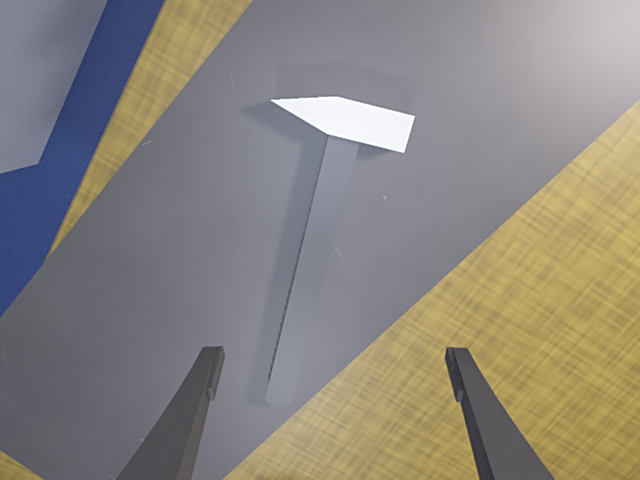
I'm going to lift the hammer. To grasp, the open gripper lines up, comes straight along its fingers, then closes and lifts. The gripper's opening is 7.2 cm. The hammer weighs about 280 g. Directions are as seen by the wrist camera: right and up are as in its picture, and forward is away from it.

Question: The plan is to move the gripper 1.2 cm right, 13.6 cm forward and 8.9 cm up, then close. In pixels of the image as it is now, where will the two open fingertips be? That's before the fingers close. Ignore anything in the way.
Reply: (288, 154) and (406, 154)

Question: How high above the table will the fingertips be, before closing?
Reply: 2.0 cm

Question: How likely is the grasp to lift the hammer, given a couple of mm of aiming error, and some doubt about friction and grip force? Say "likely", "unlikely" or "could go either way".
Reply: unlikely

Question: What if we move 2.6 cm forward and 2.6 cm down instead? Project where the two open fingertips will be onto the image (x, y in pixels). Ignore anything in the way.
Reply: (238, 403) and (427, 405)

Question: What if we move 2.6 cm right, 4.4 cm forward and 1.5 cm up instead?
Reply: (307, 290) and (480, 290)

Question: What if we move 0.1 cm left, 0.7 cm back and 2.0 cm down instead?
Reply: (218, 419) and (448, 420)

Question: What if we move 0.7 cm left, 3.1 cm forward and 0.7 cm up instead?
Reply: (223, 314) and (407, 315)

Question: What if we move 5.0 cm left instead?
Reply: (71, 350) and (290, 351)

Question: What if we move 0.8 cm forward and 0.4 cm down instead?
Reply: (229, 357) and (438, 358)

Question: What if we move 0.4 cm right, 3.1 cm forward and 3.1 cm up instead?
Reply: (249, 252) and (434, 252)

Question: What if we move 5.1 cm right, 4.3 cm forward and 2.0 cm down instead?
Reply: (367, 376) and (542, 377)
